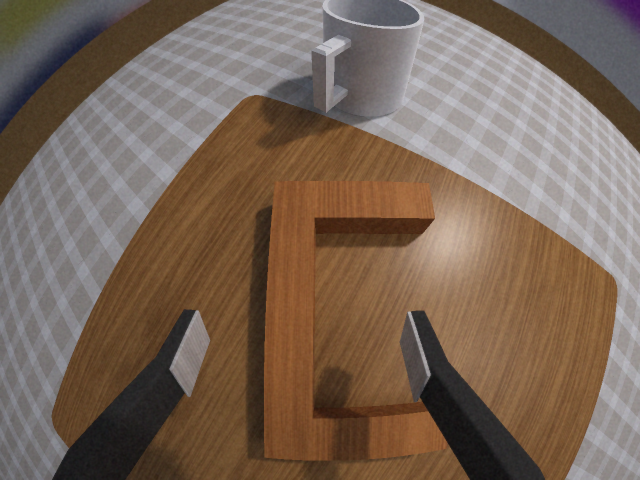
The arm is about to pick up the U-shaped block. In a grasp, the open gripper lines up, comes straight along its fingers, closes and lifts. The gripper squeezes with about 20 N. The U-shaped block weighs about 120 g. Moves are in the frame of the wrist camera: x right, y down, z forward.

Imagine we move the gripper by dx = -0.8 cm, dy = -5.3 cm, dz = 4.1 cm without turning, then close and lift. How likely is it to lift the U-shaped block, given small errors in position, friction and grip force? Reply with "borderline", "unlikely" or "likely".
borderline

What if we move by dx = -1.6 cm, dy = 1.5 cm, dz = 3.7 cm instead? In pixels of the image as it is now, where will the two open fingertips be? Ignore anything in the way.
[206, 330] and [355, 334]

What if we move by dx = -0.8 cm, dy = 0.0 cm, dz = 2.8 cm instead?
[211, 310] and [373, 312]

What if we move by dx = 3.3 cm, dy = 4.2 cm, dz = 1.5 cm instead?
[283, 394] and [445, 385]

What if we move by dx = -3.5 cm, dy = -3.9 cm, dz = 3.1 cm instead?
[169, 239] and [322, 238]

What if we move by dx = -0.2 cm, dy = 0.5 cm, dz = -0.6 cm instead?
[197, 339] and [402, 342]

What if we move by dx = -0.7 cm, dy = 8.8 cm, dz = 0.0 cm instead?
[214, 463] and [372, 471]

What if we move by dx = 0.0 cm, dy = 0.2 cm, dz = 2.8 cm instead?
[224, 314] and [388, 315]

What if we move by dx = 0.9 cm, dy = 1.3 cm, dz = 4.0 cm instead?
[247, 327] and [397, 326]
